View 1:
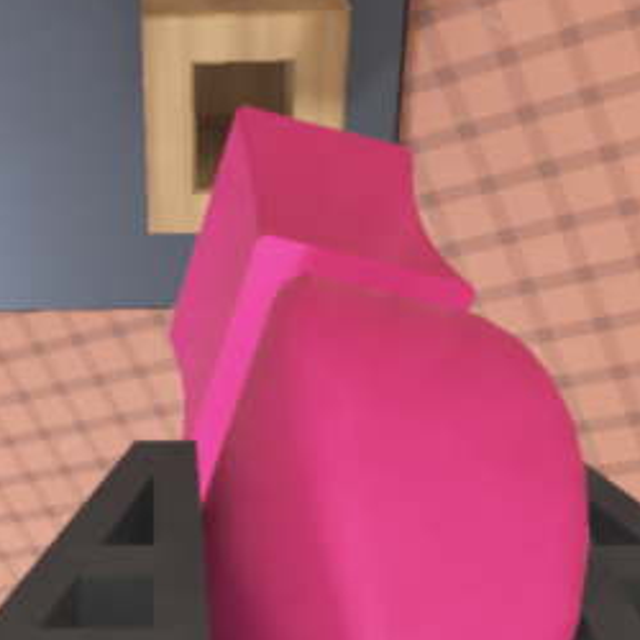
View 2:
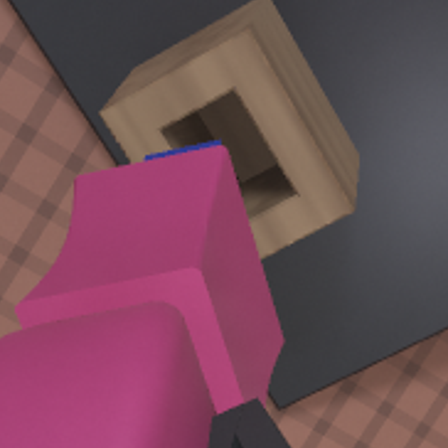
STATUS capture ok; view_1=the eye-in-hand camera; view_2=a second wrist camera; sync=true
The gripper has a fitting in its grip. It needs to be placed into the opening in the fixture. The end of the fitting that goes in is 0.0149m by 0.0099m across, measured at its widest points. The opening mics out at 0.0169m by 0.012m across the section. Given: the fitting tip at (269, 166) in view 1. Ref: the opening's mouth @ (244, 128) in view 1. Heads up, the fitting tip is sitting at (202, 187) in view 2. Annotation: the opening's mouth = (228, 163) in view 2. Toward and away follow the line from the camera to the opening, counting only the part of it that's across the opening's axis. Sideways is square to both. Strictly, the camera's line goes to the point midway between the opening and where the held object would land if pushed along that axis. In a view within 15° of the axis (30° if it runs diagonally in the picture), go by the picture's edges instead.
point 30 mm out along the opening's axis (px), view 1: (258, 253)
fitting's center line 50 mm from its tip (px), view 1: (313, 384)
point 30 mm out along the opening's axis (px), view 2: (198, 241)
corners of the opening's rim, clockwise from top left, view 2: (159, 131), (233, 90), (296, 195), (224, 233)
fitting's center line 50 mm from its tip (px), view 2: (153, 388)
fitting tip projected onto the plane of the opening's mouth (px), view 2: (210, 167)
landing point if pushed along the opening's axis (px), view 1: (265, 133)
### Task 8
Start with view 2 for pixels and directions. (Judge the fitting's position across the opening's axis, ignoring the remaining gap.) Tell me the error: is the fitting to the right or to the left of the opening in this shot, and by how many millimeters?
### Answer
To the left, 2.1 millimeters
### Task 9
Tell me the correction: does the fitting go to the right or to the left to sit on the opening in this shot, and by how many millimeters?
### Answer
To the right, 2.1 millimeters
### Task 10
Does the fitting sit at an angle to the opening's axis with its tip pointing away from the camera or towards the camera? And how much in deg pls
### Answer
towards, 4°
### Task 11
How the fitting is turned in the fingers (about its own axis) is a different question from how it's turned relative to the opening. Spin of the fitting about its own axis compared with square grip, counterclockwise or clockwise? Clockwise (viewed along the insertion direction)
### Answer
clockwise
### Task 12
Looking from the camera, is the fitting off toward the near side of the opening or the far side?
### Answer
Far side
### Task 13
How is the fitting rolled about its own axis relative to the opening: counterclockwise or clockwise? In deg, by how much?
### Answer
clockwise, 16°
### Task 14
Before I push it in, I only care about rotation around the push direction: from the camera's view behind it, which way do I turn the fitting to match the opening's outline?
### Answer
Counterclockwise
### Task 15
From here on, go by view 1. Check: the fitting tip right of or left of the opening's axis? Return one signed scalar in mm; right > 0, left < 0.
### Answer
2.4
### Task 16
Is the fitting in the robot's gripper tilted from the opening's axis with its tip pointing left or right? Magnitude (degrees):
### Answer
left, 1°
